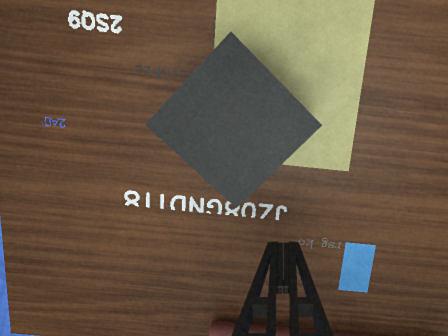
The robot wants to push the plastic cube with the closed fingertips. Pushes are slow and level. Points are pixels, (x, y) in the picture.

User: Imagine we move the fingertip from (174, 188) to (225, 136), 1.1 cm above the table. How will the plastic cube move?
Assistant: It slides along with almost no turn.
